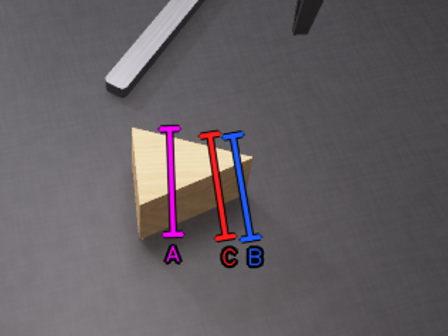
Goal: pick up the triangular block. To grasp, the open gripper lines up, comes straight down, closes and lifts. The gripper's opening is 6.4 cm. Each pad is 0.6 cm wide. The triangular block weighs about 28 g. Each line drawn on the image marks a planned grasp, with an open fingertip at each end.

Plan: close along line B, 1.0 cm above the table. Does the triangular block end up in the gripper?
Yes.
